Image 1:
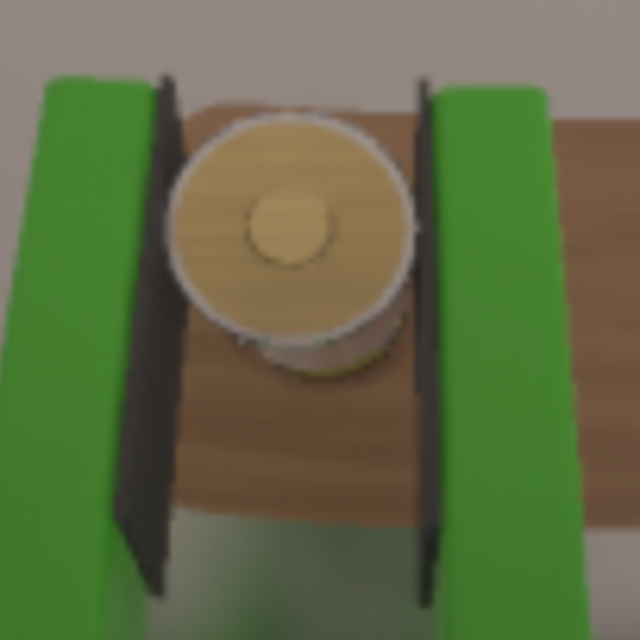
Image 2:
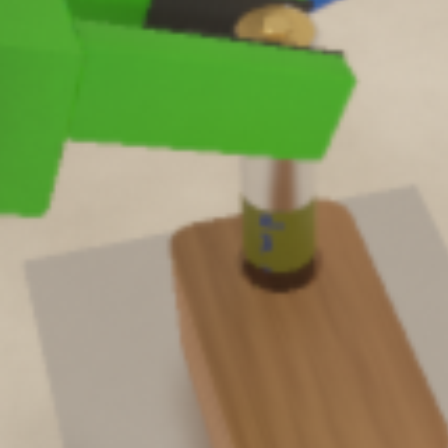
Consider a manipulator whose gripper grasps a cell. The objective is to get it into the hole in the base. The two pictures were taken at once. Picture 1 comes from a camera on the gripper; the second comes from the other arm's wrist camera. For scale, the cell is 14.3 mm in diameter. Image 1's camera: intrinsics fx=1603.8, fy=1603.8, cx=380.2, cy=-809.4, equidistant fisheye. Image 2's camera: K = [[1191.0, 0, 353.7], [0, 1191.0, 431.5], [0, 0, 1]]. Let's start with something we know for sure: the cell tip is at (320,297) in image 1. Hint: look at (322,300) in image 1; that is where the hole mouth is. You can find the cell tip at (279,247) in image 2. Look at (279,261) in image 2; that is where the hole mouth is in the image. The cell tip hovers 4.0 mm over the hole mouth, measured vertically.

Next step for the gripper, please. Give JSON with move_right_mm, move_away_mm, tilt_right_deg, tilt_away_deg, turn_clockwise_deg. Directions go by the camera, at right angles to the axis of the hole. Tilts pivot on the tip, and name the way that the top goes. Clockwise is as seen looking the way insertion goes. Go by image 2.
{"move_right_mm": 0.0, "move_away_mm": 0.0, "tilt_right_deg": 0, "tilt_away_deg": 0, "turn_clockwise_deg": 0}

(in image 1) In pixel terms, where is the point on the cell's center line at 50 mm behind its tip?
(290,228)

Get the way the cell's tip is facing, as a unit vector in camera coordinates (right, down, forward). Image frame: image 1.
[0.00, 0.70, 0.72]

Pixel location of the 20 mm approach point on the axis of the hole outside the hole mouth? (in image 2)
(278,186)

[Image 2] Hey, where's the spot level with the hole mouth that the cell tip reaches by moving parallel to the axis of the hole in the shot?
(279,261)

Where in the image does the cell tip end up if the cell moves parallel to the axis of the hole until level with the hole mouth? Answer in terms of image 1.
(322,300)
